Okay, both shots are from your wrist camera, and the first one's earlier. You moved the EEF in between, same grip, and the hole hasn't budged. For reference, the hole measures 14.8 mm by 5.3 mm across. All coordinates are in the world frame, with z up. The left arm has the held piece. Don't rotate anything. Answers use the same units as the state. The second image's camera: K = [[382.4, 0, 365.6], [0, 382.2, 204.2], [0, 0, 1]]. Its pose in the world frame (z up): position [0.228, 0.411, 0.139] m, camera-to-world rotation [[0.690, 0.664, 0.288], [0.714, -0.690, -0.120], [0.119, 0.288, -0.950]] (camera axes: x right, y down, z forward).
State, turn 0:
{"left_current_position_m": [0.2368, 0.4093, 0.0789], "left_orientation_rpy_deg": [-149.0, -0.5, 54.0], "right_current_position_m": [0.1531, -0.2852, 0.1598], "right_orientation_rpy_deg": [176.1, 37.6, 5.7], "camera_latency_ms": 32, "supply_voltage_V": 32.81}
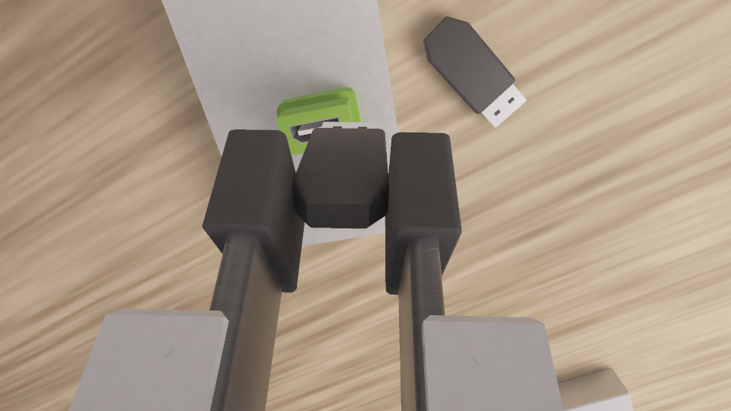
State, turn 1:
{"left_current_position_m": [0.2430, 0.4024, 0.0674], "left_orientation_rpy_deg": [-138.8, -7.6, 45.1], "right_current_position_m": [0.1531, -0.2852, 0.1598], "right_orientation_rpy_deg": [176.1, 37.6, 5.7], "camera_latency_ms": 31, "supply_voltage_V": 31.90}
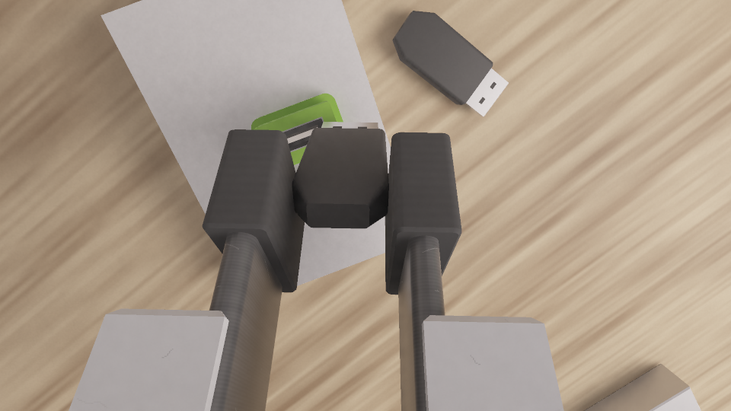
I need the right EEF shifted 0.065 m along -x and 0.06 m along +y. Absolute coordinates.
[0.0881, -0.2252, 0.1598]
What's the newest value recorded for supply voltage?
31.90 V
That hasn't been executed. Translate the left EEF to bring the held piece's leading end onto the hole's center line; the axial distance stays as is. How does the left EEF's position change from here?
[-0.0079, -0.0112, 0.0000]
